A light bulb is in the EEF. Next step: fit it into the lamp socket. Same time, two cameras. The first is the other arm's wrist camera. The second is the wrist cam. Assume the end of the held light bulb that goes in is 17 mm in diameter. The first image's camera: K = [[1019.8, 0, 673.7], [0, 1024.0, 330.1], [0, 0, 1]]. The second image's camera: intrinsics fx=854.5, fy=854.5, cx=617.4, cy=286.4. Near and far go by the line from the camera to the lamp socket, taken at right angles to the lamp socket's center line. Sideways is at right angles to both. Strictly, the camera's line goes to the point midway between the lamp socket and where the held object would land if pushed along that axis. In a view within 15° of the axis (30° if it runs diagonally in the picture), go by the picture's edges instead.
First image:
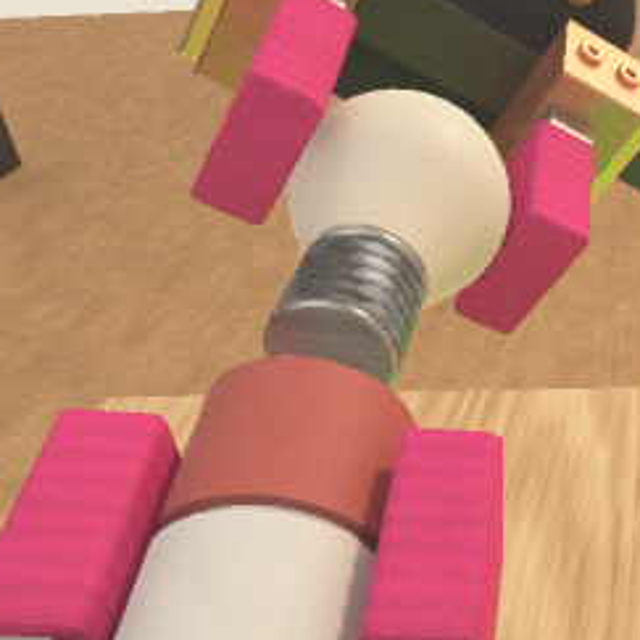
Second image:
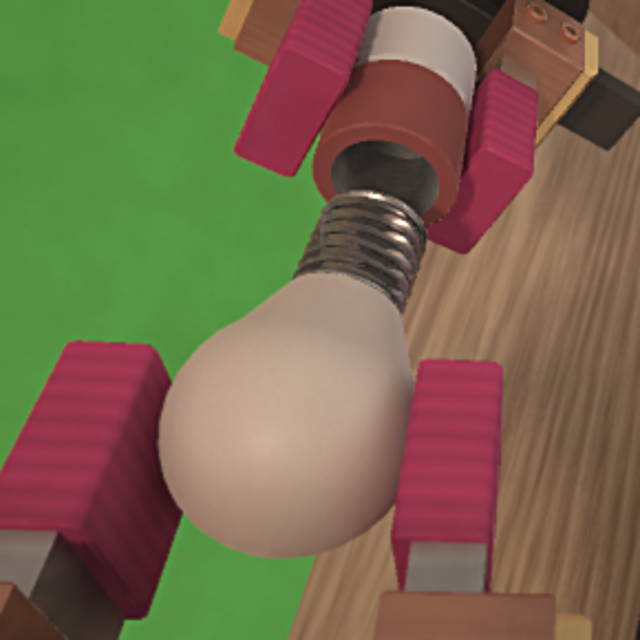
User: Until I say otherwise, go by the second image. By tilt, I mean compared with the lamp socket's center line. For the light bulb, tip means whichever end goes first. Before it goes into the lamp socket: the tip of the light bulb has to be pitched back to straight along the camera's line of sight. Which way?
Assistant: Away from the lens
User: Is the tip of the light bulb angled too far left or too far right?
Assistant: Too far right
